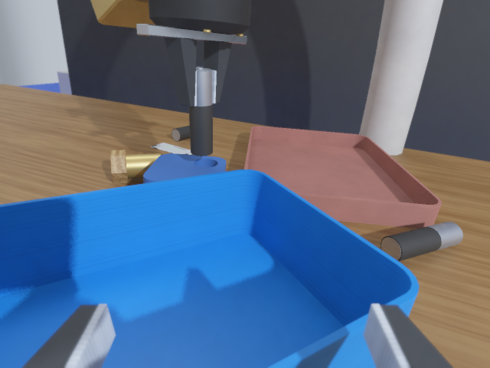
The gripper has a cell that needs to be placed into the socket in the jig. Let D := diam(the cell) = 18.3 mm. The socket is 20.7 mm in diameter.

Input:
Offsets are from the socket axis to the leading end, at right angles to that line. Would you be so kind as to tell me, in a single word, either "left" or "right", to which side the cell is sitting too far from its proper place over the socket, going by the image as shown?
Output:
left
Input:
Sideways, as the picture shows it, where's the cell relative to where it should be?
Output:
Too far left
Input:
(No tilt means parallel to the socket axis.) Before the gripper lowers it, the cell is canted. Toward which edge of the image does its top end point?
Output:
Left
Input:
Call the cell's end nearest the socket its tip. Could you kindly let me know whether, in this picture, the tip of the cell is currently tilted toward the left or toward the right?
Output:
The tip is tilted toward the right.
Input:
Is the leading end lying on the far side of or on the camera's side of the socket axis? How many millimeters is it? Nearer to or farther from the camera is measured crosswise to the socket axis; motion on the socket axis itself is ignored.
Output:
Unclear from this view: probably between 10.0 mm to the camera's side and 1.0 mm to the far side. A closer look or another angle would help.
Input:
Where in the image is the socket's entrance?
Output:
(206, 162)
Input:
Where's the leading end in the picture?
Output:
(201, 152)
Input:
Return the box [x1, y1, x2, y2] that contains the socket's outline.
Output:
[193, 158, 218, 167]
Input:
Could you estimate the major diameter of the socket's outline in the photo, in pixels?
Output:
24
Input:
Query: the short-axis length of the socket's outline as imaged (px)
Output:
9
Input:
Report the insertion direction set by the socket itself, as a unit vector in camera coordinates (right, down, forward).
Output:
[-0.07, 0.91, 0.41]
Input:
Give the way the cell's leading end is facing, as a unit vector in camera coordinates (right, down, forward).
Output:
[-0.04, 0.88, 0.47]
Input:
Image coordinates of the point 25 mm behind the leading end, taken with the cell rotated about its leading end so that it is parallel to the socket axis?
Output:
(202, 122)
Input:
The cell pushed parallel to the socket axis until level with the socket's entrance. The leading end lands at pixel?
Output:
(201, 164)
